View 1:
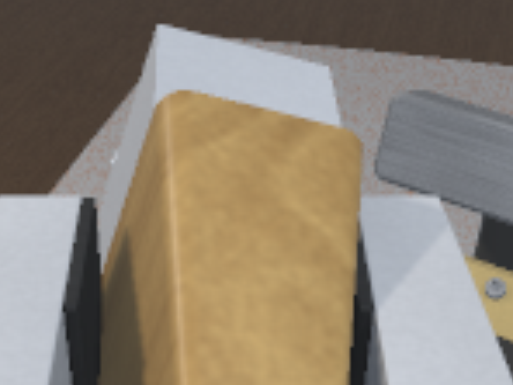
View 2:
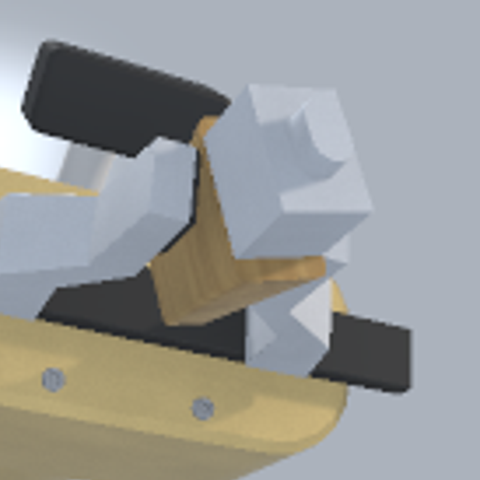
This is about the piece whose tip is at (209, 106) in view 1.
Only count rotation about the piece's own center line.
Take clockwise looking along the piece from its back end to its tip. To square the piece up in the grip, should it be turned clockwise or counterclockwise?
counterclockwise
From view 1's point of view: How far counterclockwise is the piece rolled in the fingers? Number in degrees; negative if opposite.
-17
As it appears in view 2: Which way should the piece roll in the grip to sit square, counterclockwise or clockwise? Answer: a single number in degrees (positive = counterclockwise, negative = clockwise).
-17
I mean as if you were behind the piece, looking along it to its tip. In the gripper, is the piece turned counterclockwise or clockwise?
clockwise
